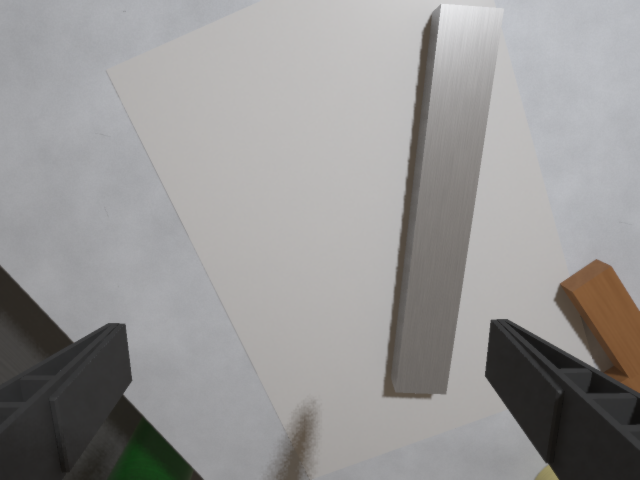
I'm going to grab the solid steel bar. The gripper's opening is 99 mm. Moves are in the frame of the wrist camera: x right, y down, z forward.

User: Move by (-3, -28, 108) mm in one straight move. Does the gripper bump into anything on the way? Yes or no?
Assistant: No

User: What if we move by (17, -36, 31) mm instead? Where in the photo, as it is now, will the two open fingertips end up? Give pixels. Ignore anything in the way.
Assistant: (216, 225) and (501, 224)

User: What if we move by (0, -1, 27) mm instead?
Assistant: (164, 328) and (457, 325)

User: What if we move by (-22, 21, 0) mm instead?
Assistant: (49, 429) and (408, 423)

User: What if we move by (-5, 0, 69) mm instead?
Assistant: (186, 311) and (415, 309)

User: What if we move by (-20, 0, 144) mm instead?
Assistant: (200, 291) and (365, 289)

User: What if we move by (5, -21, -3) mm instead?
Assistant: (142, 275) and (508, 272)
